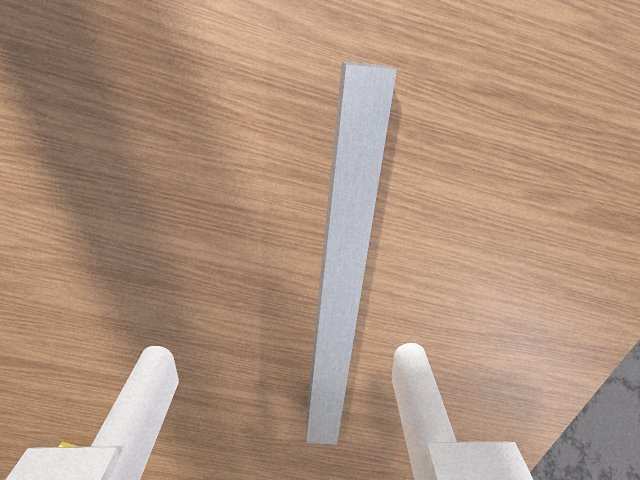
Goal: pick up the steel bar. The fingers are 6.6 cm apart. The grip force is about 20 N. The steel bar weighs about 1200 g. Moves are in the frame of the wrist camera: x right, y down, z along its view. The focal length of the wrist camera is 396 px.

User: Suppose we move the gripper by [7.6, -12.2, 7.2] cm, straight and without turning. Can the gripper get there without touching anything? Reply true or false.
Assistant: false
